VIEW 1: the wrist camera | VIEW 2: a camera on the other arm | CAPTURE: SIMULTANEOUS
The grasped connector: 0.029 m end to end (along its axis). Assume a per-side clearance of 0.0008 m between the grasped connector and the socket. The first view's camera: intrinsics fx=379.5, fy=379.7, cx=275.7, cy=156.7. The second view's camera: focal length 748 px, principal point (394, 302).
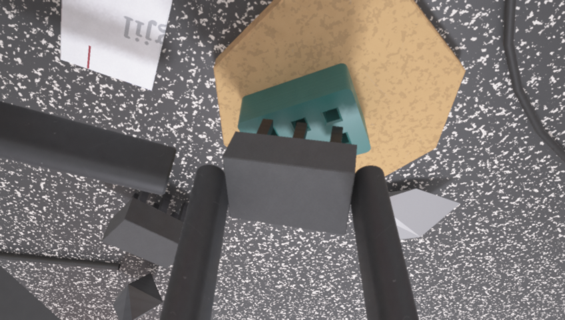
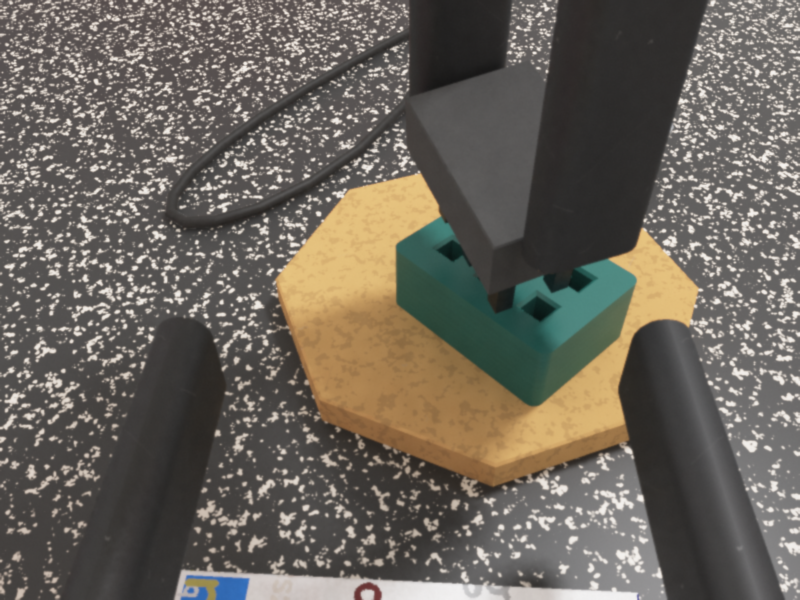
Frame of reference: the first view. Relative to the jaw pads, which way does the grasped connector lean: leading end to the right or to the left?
right
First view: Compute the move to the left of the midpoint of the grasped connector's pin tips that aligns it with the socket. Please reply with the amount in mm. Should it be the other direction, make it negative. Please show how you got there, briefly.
Leading end at (301, 141), socket at (305, 138)
Gap along the axis ≈ 6.9 mm
Pushed straight in, it lands at (301, 128)
Its miss has a component of 3.8 px to the left
Scale that way ≈ 2.71 px/mm
Offset = 3.8 / 2.71 = 1.4 mm
Final answer: -1.4
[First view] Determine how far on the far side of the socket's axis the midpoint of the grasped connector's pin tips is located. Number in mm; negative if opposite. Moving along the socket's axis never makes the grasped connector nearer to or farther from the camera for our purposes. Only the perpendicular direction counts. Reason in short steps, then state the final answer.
The first view: leading end at (301, 141), socket at (305, 138)
The second view: leading end at (500, 247), socket at (513, 262)
Let g be the gap along the axis, d the offset away from the first view's camera, and s the offset to the right in the first view
s ≈ -1.4 mm
In the first view it looks 1.1 mm out along the axis: 0.66 g + 0.75 d + 0.01 s = 1.1
In the second view it looks -2.9 mm across the axis (right is positive): 0.81 d - 0.58 s = -2.9
Solving: g = 6.9 mm, d = -4.6 mm
Final answer: -4.6
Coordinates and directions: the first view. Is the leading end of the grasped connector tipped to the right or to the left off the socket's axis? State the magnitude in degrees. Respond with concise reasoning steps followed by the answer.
Leading end at (301, 141)
20 mm back along its center line: (291, 177)
If it were straight, that would be at (302, 183)
The difference has a component of 10.9 px to the left
At about 3.19 px/mm, that's 10.9 / 3.19 = 3.4 mm
Its rear end leans asin(3.4 / 20) = 10° that way, so its leading end points to the right
Final answer: 10° right
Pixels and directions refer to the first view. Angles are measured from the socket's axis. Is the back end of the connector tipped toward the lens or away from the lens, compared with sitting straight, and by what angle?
Toward the lens, 7°
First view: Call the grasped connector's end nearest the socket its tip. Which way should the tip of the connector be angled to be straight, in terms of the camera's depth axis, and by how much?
Toward the camera, 7°
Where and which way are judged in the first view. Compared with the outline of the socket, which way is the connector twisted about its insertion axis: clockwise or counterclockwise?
It's twisted clockwise.
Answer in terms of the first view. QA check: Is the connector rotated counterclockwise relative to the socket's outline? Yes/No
No
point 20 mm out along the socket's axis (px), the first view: (307, 177)
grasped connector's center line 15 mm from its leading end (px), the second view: (506, 199)
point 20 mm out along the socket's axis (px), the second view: (523, 186)
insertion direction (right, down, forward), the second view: [0.01, 0.70, 0.72]
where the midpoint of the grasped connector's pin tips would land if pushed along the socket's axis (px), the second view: (497, 272)
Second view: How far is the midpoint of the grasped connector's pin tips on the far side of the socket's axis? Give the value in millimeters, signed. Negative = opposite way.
-3.8
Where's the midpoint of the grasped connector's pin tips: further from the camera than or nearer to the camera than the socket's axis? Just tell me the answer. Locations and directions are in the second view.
nearer
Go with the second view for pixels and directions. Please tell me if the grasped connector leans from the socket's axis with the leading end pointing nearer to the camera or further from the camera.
further
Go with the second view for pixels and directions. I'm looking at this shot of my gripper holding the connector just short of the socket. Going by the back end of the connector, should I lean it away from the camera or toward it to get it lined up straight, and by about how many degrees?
Away from the camera, 12°
